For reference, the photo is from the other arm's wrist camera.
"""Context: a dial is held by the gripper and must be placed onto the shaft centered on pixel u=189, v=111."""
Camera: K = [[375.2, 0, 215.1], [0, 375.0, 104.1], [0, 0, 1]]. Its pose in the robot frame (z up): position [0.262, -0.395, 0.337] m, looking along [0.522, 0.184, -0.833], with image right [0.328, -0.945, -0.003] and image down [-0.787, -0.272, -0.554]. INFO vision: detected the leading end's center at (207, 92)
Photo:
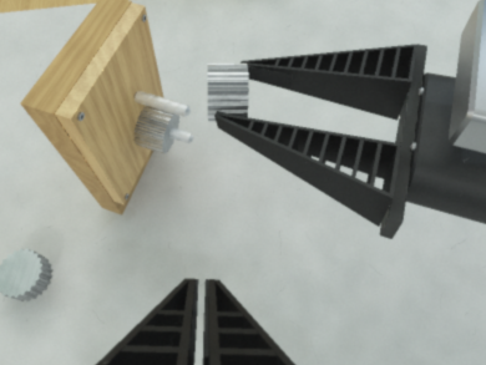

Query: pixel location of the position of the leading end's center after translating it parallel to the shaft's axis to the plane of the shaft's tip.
(185, 86)
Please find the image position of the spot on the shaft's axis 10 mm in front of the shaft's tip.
(203, 115)
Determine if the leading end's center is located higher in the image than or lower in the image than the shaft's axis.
higher
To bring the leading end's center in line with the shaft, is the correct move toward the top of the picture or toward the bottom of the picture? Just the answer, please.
down
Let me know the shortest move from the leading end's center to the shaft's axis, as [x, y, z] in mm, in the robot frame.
[1.3, 0.0, -31.2]
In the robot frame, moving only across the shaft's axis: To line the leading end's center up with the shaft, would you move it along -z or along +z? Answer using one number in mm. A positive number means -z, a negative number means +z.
31
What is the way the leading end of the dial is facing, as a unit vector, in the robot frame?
[-0.33, 0.94, 0.00]
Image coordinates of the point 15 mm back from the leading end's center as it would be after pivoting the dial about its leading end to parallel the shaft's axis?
(231, 99)
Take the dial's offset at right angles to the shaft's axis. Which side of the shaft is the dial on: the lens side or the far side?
the lens side
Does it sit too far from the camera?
No.
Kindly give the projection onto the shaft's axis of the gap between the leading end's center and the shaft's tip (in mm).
14
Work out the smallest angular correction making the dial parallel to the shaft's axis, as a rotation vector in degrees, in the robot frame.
[0, 0, -19]
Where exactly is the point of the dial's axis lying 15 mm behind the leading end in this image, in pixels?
(232, 92)
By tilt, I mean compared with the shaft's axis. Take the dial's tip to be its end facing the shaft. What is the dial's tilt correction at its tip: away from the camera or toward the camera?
The tip needs 11° away from the camera.
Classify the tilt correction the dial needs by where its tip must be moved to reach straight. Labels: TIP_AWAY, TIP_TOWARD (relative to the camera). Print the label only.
TIP_AWAY
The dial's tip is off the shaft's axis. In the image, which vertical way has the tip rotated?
Down
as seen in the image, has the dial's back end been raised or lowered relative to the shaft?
it's been raised.
